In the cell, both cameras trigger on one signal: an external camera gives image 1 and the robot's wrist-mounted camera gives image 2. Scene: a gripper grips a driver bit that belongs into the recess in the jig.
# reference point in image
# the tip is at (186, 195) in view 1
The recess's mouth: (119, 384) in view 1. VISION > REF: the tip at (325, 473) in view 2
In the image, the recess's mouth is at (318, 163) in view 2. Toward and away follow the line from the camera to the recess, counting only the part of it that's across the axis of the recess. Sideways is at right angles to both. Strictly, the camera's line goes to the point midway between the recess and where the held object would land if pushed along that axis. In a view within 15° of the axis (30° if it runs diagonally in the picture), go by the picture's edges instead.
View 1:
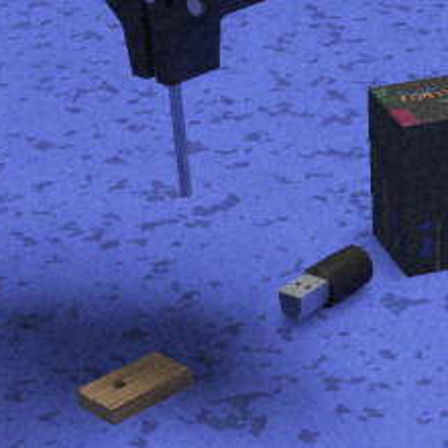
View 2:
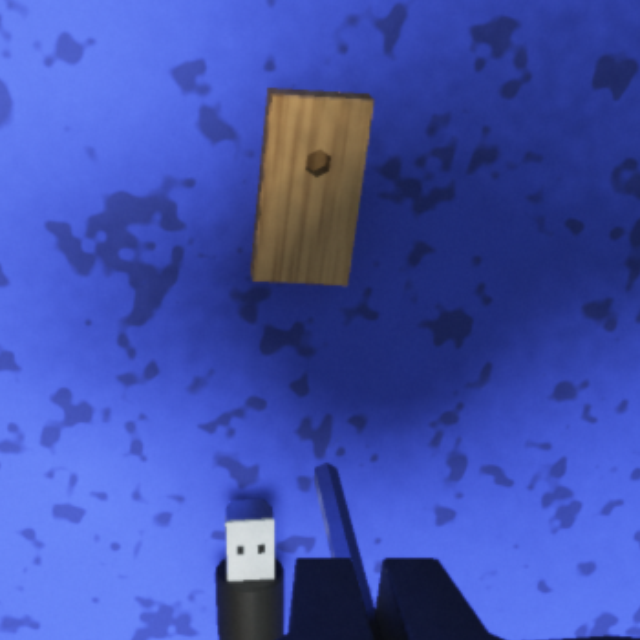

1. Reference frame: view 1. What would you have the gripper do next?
Tilt the driver bit's rear end 2.2° away from the camera, pivoting on its tip. Turn it 2.0° clockwise, as seen from its rear end. Move the driver bit 2.23 cm left and 1.50 cm toward the camera. Then guide it straight in.
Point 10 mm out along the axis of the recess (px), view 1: (114, 350)
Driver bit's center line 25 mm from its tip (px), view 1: (176, 101)
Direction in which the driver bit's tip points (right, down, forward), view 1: [0.06, 0.82, 0.56]
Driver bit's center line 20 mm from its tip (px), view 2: (345, 554)
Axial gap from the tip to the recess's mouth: 4.30 cm
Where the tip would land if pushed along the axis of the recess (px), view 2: (288, 343)
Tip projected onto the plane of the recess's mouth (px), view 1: (201, 346)
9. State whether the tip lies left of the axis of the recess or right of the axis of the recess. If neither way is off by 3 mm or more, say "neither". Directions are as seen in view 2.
Left
